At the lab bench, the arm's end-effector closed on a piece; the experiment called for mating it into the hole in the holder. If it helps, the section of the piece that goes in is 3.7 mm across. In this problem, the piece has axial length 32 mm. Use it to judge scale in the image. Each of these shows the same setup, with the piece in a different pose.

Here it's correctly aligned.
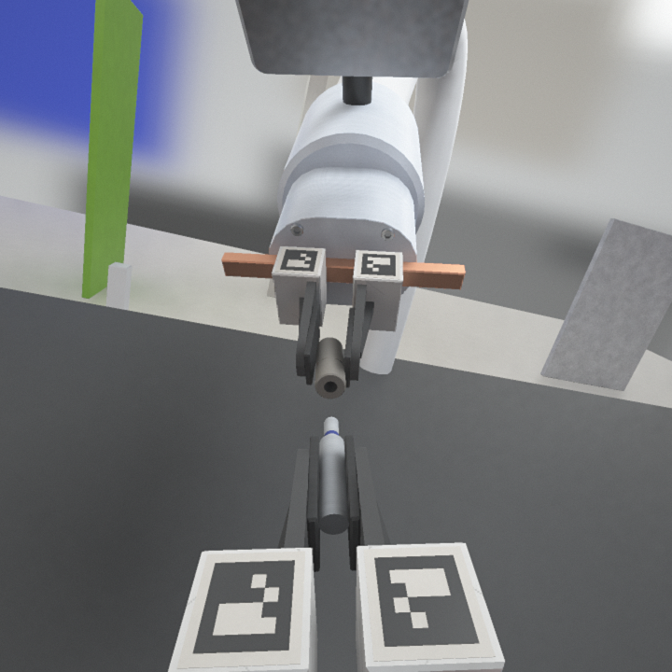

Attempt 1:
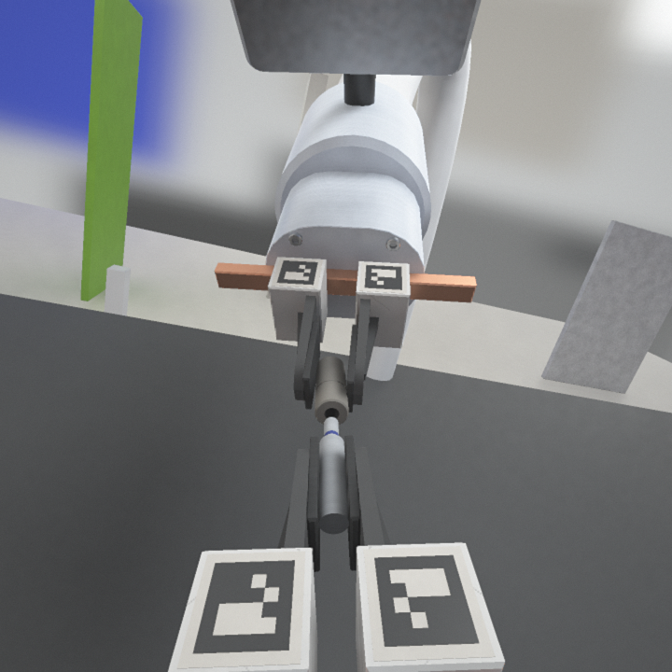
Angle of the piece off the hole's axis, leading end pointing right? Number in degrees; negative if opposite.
0
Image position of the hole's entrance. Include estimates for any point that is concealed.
(331, 413)

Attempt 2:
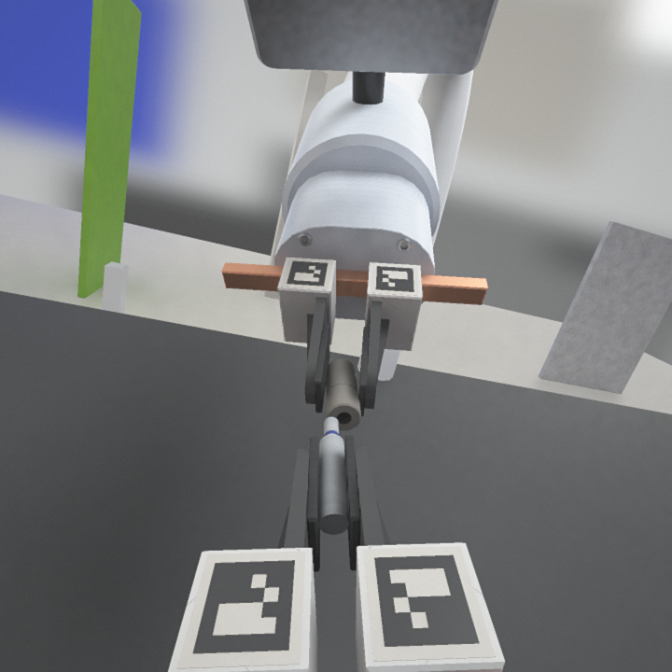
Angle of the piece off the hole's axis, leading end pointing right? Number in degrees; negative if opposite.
0
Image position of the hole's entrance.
(344, 418)
